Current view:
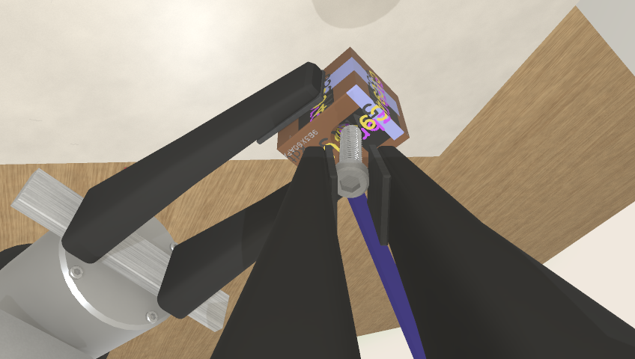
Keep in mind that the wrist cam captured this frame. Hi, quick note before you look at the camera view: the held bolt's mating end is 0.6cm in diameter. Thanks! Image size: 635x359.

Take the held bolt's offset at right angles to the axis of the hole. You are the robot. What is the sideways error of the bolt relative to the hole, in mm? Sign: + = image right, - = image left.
+1.3 mm
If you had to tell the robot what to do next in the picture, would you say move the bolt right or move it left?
I'd say move it left.
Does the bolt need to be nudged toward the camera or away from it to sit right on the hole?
Away from it
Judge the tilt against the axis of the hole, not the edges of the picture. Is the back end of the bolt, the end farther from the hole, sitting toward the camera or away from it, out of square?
Toward the camera
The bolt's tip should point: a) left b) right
a
